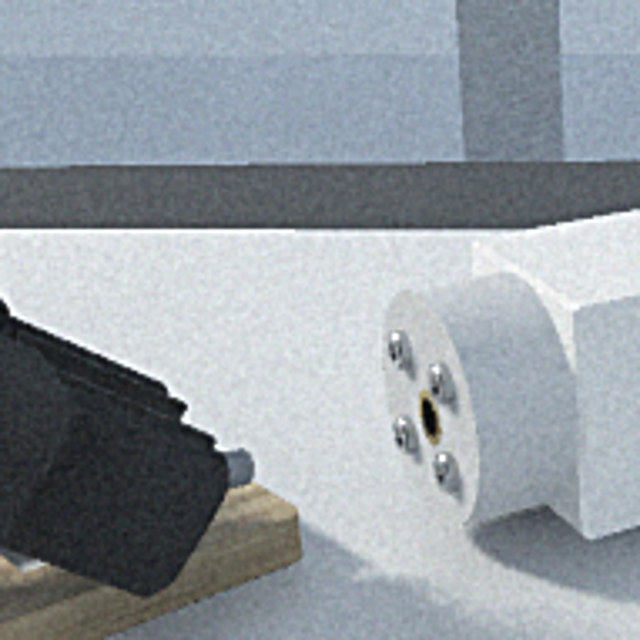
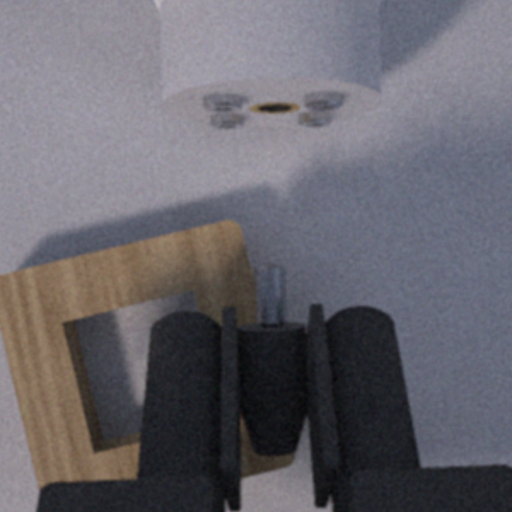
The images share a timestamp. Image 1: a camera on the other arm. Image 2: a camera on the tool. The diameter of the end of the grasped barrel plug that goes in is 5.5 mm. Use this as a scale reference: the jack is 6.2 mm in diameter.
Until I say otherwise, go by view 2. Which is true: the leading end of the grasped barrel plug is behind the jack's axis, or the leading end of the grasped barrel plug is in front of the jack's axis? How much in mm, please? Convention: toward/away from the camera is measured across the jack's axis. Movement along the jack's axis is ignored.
Behind, 1 mm
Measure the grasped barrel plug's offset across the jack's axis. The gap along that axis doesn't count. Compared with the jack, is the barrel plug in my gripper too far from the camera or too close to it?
It's too far from the camera.
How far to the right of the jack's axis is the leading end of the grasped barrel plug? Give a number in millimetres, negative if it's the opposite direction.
-2
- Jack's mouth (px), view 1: [429, 417]
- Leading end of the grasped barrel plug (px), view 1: [251, 464]
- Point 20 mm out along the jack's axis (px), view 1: [301, 447]
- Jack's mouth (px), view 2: [274, 108]
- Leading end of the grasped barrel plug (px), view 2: [270, 263]
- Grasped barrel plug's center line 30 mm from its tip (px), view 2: [275, 434]
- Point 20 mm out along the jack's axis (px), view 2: [277, 222]
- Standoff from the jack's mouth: 27 mm
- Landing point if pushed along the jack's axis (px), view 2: [266, 110]
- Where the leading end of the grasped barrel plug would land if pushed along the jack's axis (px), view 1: [426, 422]
